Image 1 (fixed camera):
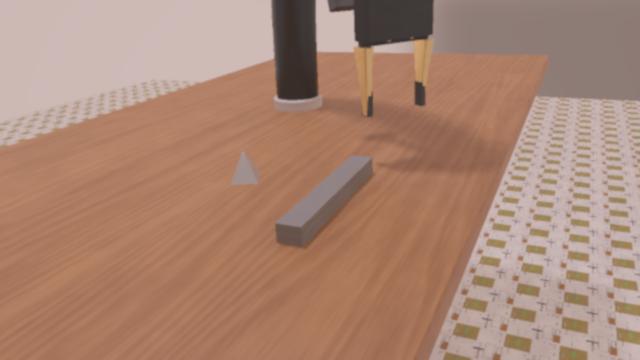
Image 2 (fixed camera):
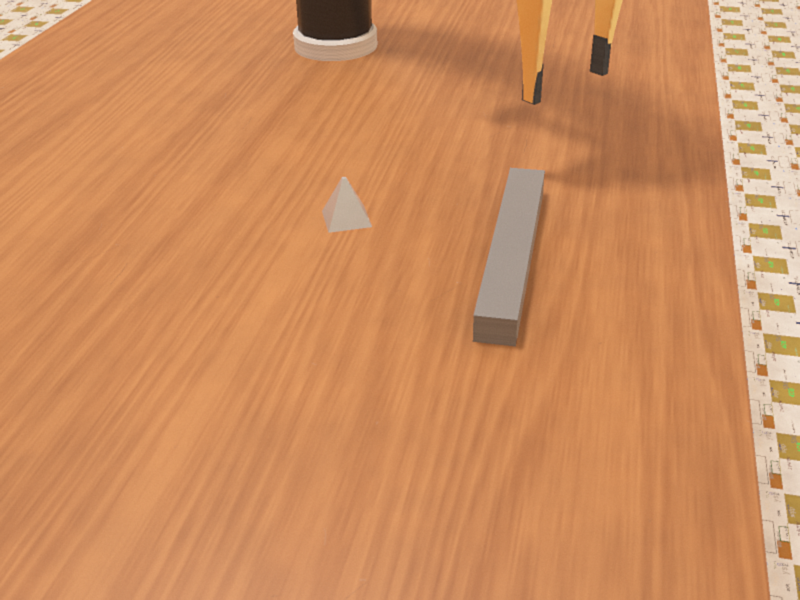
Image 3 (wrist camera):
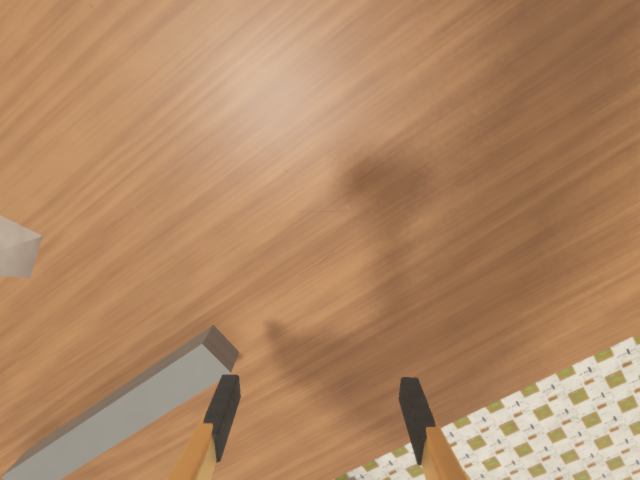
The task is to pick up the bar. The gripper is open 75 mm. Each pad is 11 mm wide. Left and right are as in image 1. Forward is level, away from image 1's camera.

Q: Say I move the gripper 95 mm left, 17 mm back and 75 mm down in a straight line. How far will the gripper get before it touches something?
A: About 106 mm
